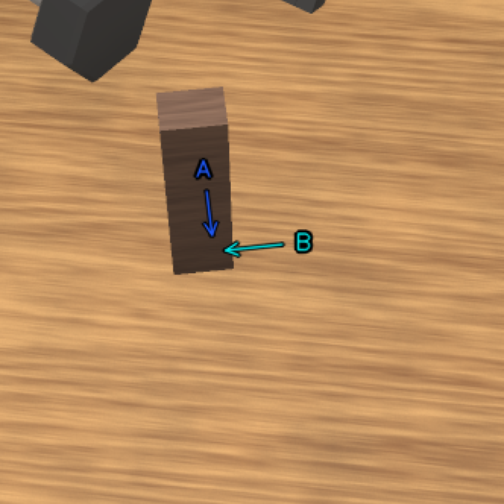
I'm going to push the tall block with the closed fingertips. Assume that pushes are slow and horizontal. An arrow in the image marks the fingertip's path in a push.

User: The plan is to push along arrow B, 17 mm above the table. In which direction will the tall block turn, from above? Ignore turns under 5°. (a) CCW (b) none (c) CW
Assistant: c
